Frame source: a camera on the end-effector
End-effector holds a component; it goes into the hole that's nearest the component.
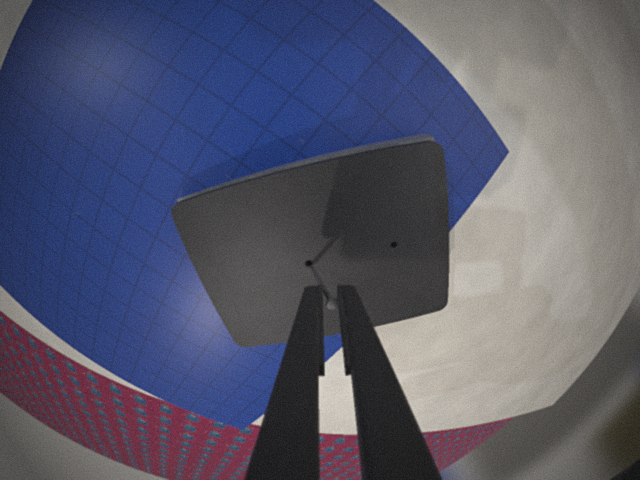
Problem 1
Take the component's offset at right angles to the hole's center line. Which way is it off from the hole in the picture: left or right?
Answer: Right
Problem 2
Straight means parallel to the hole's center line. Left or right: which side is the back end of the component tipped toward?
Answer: Right
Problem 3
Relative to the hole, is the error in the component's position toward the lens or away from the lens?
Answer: Away from the lens
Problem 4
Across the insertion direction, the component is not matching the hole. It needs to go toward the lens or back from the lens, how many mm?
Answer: Toward the lens, 0.9 mm.
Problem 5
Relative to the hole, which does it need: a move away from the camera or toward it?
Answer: toward
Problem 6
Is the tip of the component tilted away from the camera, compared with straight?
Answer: Yes
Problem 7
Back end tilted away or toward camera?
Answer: toward
